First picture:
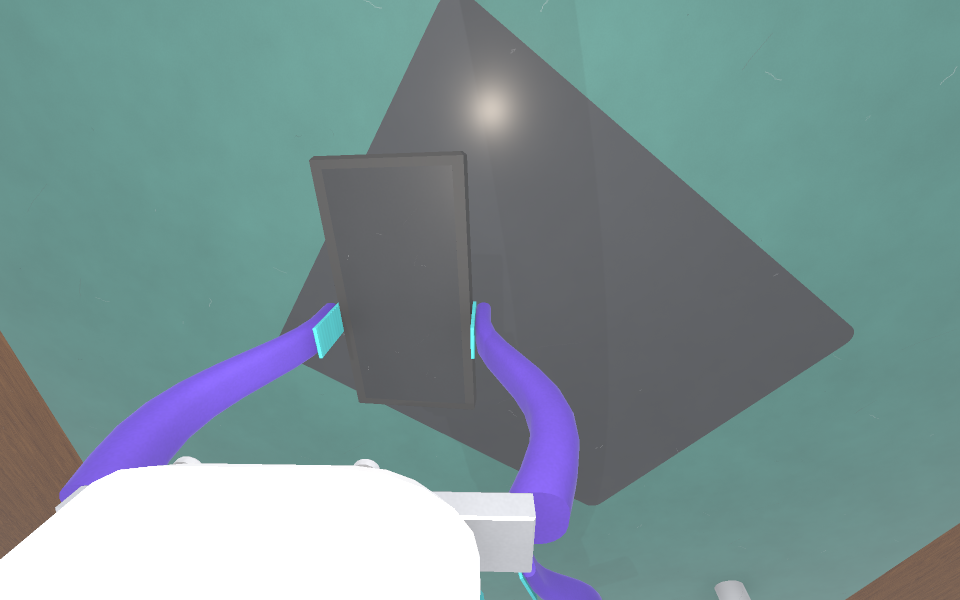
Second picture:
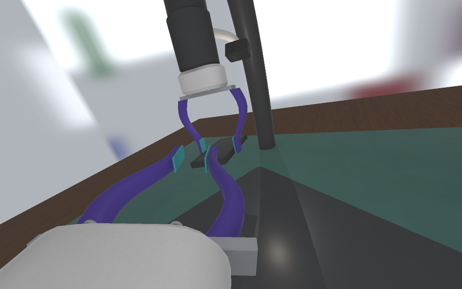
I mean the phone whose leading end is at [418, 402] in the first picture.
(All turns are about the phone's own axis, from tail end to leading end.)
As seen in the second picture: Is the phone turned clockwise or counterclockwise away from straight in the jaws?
Counterclockwise

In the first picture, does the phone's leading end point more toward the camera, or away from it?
Away

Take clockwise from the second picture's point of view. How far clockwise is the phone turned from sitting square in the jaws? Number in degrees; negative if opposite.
-5
